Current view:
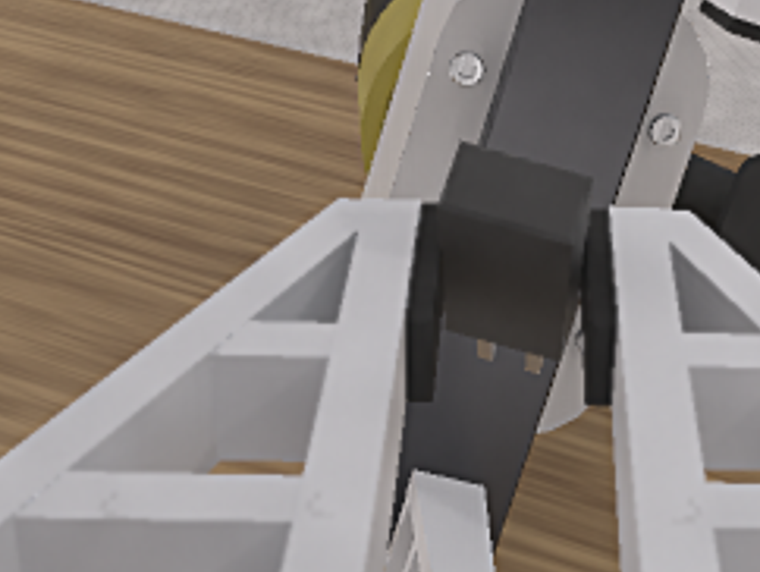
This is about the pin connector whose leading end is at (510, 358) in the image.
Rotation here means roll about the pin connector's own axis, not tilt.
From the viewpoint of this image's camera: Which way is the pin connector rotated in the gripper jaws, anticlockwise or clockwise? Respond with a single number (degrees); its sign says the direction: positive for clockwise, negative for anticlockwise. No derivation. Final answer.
+15
